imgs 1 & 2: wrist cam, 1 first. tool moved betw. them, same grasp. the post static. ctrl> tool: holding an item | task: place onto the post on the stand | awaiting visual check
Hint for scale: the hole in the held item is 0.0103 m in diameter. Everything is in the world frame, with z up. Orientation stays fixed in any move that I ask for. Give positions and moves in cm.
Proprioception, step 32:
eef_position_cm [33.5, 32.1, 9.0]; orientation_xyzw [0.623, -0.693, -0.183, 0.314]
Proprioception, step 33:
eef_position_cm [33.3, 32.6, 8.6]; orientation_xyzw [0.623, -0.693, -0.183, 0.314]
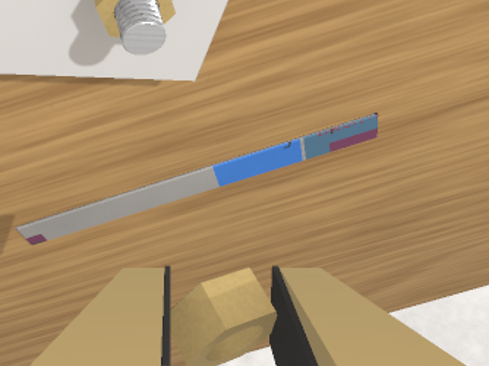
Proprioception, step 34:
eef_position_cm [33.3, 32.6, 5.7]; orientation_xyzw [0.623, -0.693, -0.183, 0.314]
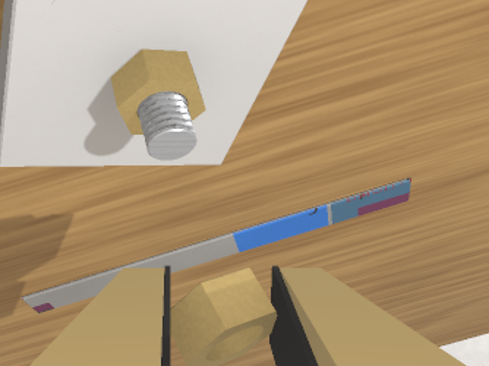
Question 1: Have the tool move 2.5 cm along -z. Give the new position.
[33.3, 32.6, 3.2]
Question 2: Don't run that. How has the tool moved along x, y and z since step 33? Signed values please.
[0.0, 0.0, -2.9]
